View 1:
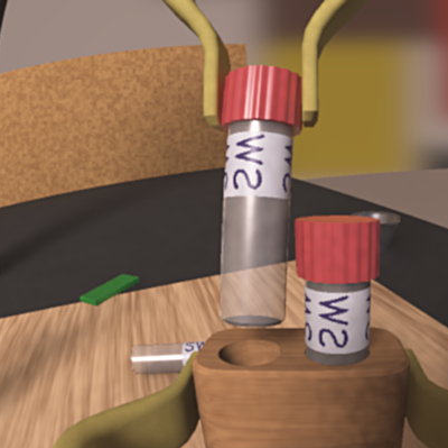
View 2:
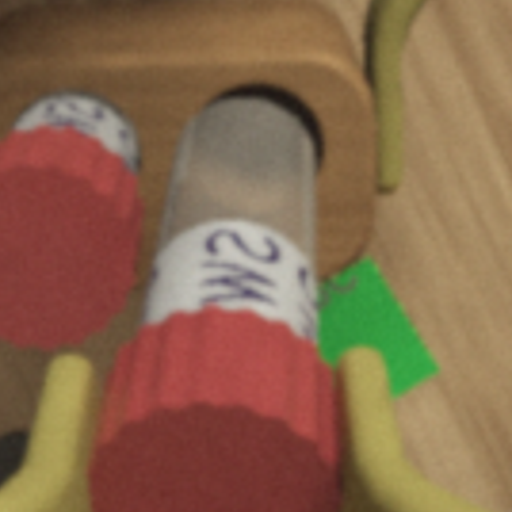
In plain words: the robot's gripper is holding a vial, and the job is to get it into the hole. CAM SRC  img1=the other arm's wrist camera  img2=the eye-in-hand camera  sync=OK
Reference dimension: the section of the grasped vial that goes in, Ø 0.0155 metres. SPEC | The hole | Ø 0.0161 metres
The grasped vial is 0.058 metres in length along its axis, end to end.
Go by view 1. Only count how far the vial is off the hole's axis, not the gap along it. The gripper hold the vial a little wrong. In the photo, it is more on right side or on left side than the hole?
Right side
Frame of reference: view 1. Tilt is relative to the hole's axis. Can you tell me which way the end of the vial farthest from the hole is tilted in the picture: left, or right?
Right
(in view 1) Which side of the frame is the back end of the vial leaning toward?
Right
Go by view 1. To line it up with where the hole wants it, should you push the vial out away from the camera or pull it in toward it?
Push out
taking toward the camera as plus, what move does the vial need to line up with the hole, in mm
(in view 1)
-2 mm
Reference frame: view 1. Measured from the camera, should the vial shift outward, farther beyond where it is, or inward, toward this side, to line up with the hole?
Outward
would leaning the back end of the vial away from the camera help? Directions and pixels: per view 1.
no
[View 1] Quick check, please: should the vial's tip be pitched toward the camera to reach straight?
No
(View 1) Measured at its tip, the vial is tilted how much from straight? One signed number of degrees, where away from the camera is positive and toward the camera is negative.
-7°
